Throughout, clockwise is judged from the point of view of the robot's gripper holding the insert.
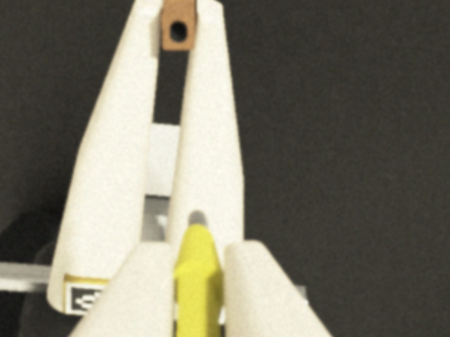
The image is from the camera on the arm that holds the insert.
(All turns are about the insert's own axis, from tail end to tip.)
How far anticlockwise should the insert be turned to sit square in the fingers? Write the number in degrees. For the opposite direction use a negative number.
-22
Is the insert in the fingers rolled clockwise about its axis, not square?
no
